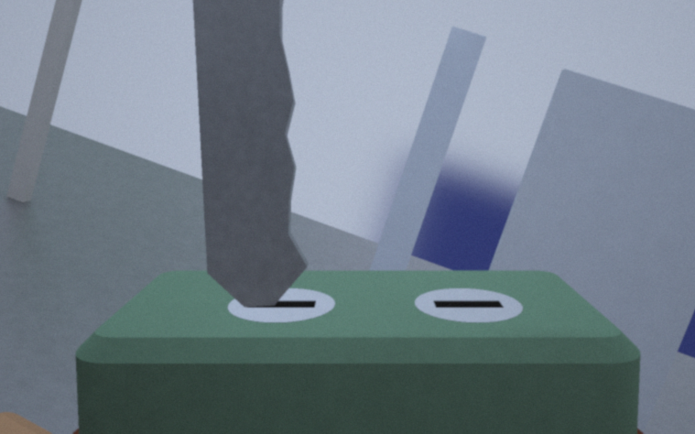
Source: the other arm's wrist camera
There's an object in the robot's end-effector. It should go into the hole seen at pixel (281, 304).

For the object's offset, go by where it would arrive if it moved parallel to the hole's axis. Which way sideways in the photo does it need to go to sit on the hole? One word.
right

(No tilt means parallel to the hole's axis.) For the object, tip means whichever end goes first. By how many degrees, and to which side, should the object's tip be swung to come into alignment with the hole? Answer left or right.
2 degrees, left

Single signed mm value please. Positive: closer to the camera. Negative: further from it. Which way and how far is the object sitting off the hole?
31

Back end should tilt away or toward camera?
toward
